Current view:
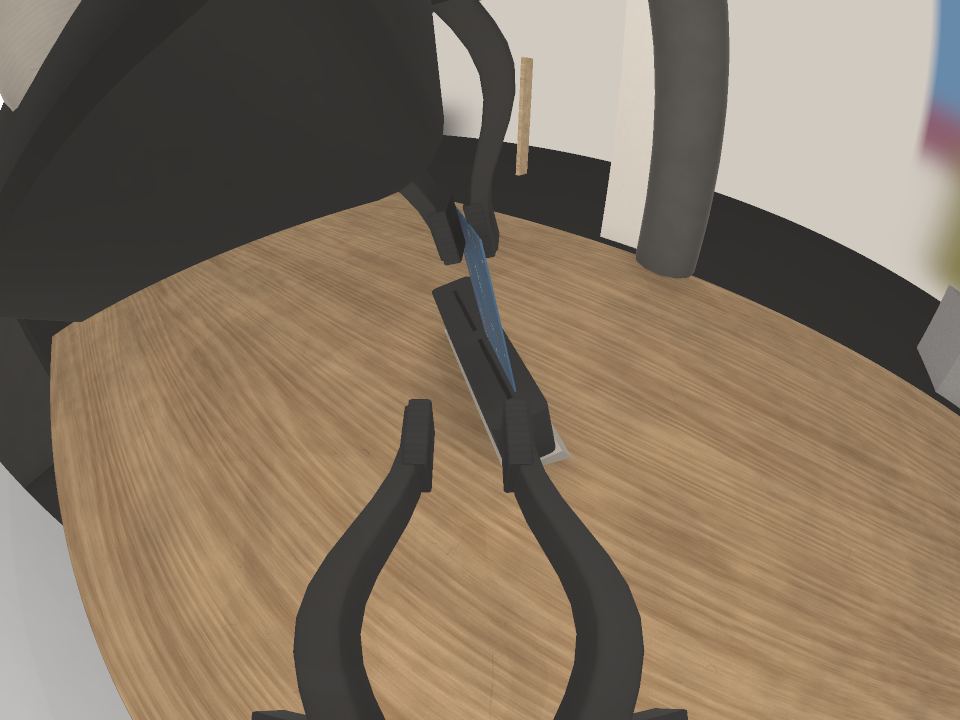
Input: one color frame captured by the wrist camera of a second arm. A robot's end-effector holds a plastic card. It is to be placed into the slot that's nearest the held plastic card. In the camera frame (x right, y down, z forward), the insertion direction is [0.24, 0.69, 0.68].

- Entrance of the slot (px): (493, 365)
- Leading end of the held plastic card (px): (499, 359)
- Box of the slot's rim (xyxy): [477, 337, 512, 398]
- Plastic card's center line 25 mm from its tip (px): (490, 324)
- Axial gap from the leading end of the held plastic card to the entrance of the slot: 10.3 mm
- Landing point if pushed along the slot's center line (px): (503, 371)
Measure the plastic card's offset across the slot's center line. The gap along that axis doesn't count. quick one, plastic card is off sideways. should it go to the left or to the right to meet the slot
to the left
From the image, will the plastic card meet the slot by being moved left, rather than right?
Yes
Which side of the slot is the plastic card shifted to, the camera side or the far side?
The camera side, 7.0 mm.
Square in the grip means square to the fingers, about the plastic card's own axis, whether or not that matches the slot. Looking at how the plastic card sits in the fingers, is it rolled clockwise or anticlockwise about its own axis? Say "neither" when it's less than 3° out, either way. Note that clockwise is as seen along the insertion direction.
Anticlockwise
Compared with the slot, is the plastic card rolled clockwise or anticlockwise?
Clockwise
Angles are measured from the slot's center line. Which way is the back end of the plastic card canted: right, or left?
It's canted right.
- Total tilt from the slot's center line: 2°
